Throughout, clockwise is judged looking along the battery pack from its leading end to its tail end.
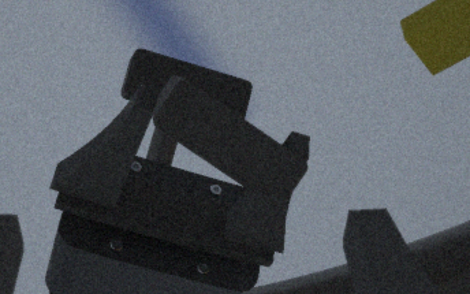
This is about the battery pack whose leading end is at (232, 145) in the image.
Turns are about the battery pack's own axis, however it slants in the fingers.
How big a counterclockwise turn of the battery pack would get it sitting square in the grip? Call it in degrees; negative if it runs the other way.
+17
